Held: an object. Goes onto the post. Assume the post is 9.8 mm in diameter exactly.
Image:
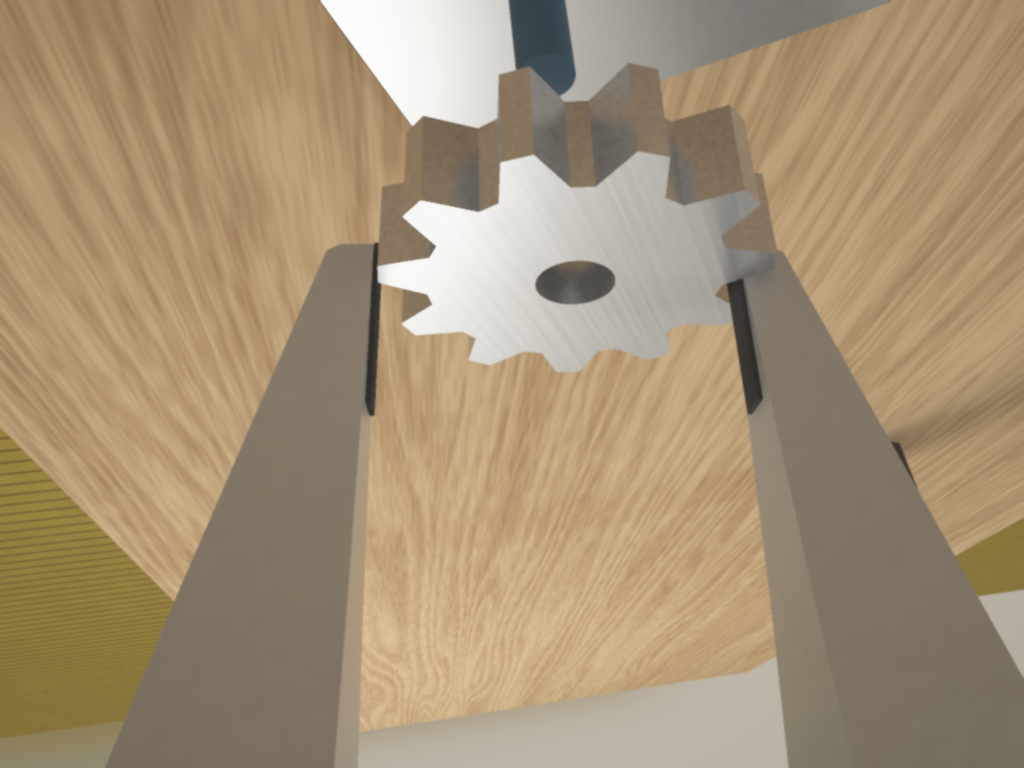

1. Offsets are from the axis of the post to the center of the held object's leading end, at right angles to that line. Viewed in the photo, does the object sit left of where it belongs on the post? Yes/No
No
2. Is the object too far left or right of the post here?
right
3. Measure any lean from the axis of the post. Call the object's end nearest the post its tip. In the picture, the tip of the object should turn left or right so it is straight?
left
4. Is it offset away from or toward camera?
Away
